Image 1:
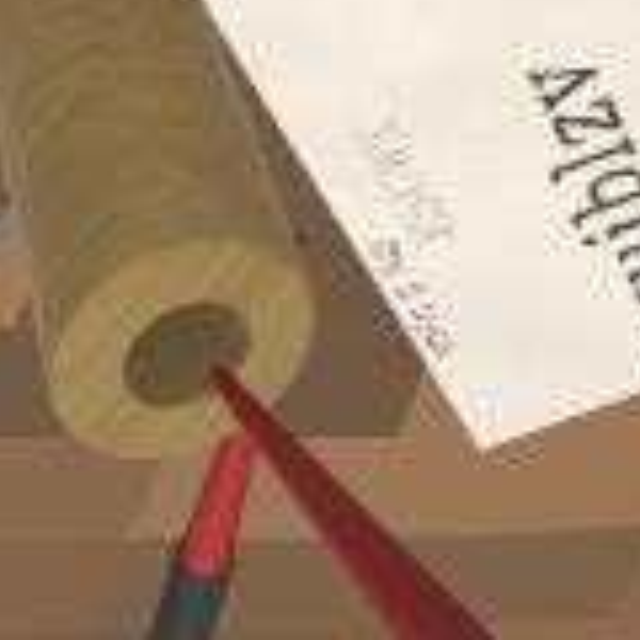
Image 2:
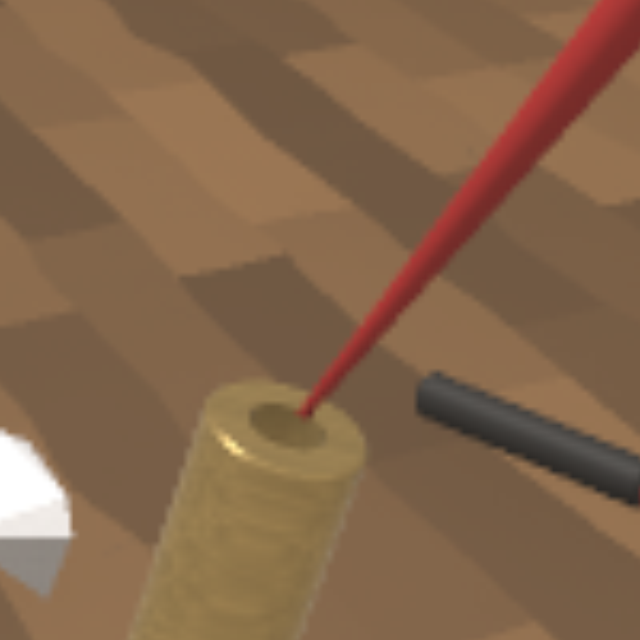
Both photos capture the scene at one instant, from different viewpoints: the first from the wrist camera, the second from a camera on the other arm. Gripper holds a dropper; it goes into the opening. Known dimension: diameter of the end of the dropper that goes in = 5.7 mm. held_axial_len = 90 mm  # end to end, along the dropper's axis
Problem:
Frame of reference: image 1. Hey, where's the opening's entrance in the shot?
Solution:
(187, 355)

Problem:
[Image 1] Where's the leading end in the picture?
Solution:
(217, 375)

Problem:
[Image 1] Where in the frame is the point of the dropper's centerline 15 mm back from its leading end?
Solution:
(340, 520)

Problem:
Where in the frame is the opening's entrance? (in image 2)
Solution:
(287, 426)

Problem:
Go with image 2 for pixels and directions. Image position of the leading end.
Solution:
(302, 416)

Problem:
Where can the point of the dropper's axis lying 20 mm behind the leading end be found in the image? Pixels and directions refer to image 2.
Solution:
(434, 252)

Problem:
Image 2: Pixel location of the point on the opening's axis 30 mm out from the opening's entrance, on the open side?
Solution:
(391, 133)

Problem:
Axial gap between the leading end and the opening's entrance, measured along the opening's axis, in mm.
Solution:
2 mm

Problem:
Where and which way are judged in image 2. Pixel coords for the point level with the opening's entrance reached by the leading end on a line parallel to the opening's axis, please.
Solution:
(295, 434)

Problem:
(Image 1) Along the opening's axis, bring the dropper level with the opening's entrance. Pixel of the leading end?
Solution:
(209, 350)

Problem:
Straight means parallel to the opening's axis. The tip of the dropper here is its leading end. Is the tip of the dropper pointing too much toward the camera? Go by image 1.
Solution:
No

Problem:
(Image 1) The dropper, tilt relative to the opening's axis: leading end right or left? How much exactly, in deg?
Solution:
14° left

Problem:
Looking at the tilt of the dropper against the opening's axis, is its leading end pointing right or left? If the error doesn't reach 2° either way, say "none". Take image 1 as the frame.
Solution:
left

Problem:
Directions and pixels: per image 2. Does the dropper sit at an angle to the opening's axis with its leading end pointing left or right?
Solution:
left

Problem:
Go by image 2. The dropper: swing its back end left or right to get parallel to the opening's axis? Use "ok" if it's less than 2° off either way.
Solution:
left
